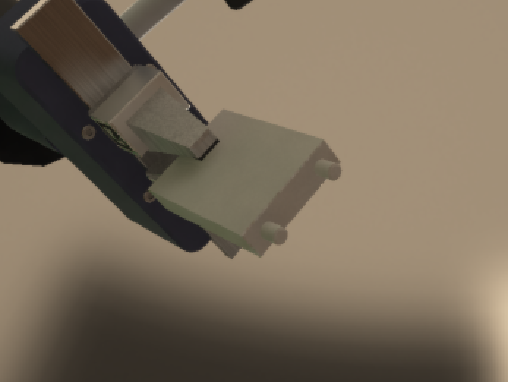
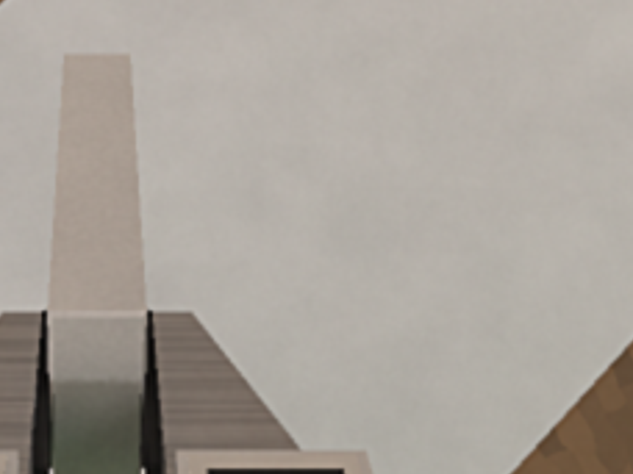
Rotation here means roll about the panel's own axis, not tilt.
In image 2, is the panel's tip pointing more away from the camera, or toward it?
away

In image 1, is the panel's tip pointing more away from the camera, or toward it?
toward
